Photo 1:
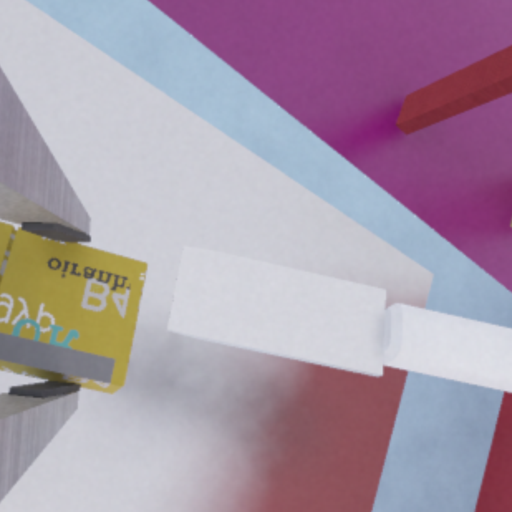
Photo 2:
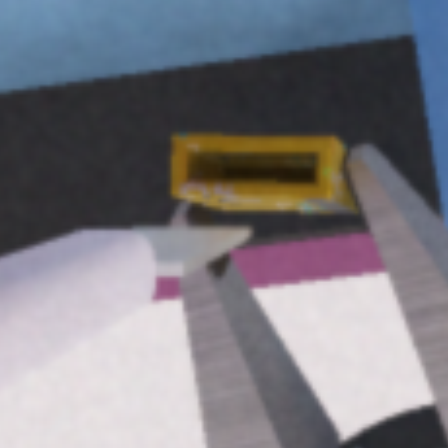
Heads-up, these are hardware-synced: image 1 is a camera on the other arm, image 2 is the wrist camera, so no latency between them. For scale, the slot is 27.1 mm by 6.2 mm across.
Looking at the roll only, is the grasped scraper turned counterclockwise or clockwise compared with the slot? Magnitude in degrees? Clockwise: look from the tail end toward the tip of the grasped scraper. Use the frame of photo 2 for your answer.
Counterclockwise, 2°

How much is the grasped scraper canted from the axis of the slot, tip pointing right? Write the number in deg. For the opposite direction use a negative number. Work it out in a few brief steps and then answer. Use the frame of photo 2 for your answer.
Tip at x=197, y=230
50 mm back along its center line: x=121, y=265
If it were straight, that would be at x=117, y=213
The difference has a component of 2.7 px right
At about 5.79 px/mm, that's 2.7 / 5.79 = 0.5 mm
Its tail end leans asin(0.5 / 50) = 1° that way, so its tip points left
Answer: -1

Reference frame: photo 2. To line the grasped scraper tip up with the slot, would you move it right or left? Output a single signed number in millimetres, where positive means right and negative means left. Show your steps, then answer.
Tip at x=197, y=230, slot at x=249, y=166
Gap along the axis ≈ 6.3 mm
Pushed straight in, it lands at x=205, y=232
Its miss has a component of 44.9 px left
Scale that way ≈ 4.75 px/mm
Offset = 44.9 / 4.75 = 9.5 mm
Answer: 9.5

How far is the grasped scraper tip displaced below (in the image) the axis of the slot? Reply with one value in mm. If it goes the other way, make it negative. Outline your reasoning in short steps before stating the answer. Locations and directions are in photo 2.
Tip at x=197, y=230, slot at x=249, y=166
Gap along the axis ≈ 6.3 mm
Pushed straight in, it lands at x=205, y=232
Its miss has a component of 65.3 px toward the bottom of the picture
Scale that way ≈ 4.88 px/mm
Offset = 65.3 / 4.88 = 13.4 mm
Answer: 13.4

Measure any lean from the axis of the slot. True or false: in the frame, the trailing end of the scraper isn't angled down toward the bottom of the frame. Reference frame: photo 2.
False

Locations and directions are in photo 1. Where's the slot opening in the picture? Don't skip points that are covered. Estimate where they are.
x=131, y=328

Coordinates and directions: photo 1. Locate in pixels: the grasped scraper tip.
x=175, y=287

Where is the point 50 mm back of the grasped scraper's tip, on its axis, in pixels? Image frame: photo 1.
x=364, y=328

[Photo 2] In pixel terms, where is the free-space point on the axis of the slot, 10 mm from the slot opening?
x=238, y=160

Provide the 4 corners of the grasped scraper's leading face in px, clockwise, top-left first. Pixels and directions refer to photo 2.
x=143, y=227, x=251, y=227, x=251, y=233, x=143, y=233

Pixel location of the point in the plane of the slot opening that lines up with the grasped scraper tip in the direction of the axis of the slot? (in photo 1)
x=151, y=280

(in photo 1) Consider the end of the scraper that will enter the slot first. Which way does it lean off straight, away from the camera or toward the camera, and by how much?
Away from the camera, 10°
